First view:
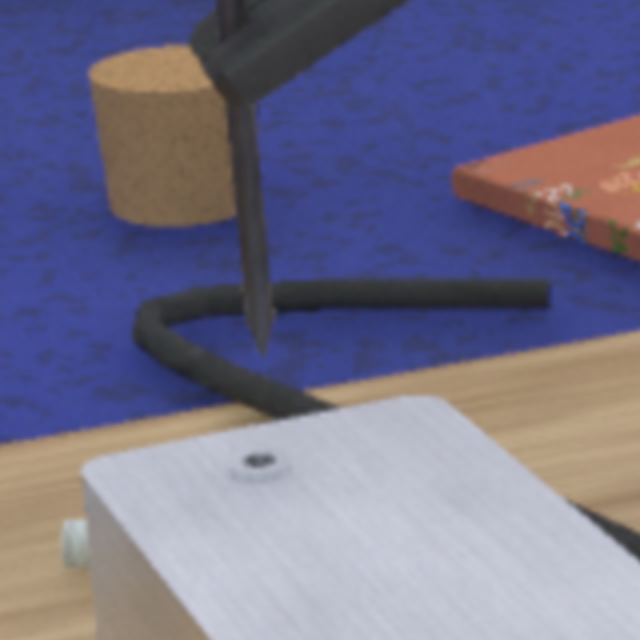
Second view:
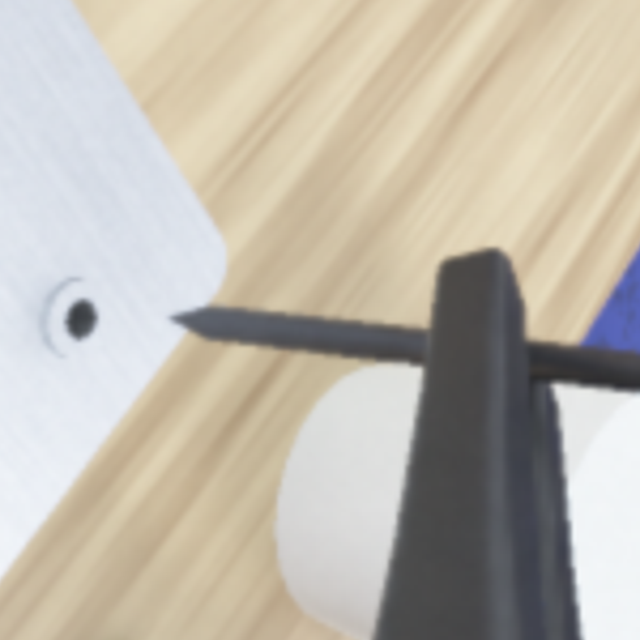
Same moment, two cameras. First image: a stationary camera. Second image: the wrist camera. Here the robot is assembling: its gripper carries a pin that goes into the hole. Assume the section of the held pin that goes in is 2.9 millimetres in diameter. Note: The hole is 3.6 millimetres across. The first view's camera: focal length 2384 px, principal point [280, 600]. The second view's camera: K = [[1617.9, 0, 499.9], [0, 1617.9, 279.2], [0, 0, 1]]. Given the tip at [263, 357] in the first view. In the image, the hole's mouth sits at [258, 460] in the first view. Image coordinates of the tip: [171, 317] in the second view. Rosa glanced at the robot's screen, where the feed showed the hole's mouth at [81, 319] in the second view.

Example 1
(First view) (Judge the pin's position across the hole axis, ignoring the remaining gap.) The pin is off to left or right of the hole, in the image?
Right
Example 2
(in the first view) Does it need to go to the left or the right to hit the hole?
left
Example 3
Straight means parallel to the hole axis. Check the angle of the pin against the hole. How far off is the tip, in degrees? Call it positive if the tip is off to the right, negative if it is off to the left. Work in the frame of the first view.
+1.9°
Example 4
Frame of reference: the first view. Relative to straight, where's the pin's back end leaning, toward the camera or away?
It's leaning toward the camera.
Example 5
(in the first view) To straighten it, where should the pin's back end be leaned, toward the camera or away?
It should be leaned away from the camera.
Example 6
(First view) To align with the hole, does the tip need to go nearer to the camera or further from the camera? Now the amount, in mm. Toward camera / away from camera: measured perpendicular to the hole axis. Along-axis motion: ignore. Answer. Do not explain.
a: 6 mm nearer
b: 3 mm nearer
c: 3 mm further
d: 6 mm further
c
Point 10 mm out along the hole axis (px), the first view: [253, 372]
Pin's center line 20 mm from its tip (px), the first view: [246, 171]
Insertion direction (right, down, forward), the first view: [0.05, 0.88, 0.46]
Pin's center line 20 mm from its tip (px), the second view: [368, 341]
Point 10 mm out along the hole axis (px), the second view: [164, 336]
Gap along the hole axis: 13 mm
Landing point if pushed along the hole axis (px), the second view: [63, 297]
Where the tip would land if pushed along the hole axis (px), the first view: [269, 470]
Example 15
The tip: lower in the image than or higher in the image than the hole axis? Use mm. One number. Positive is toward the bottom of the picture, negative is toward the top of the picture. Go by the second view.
-2
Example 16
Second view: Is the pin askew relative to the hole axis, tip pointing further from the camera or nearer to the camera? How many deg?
0.2 degrees nearer
